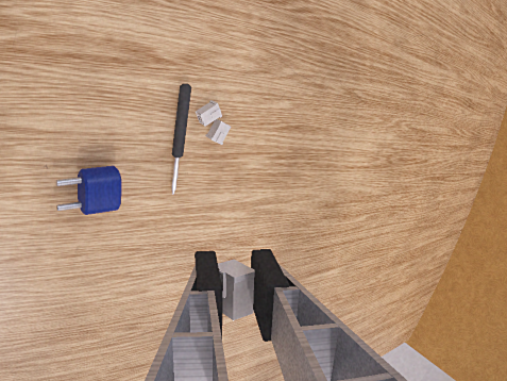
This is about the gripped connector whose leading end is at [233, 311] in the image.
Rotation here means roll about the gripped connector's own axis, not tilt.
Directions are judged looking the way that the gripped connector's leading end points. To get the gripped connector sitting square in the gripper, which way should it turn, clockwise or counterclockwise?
clockwise
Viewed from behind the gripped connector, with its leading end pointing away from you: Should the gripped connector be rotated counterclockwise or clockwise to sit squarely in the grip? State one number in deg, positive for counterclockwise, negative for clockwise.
-30
